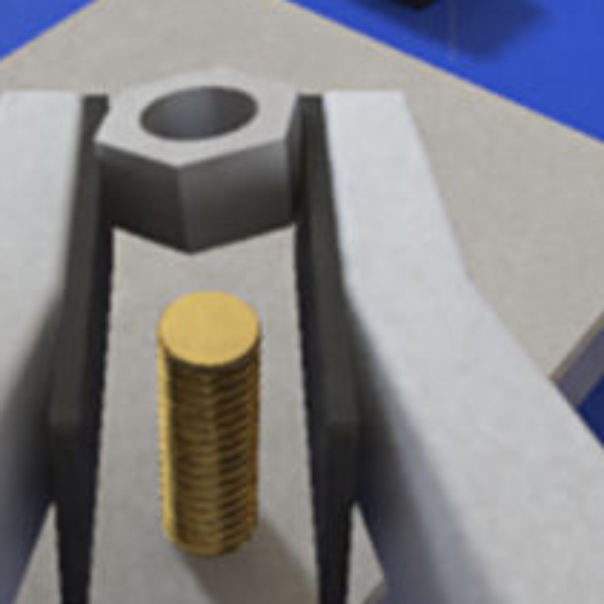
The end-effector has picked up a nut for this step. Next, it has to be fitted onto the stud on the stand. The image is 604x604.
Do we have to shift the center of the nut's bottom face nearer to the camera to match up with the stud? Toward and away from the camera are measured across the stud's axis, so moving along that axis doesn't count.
No
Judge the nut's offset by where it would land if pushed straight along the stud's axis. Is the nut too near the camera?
Yes
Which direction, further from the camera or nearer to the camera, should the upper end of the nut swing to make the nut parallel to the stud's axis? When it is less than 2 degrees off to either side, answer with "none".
Nearer
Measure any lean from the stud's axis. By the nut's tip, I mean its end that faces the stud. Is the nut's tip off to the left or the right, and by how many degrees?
The right, 6°
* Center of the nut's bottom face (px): (209, 201)
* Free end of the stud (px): (208, 326)
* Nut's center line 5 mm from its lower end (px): (201, 136)
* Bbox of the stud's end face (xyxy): [157, 289, 260, 366]
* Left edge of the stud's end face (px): (157, 327)
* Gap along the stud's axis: 13.2 mm
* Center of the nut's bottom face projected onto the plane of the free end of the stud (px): (210, 339)
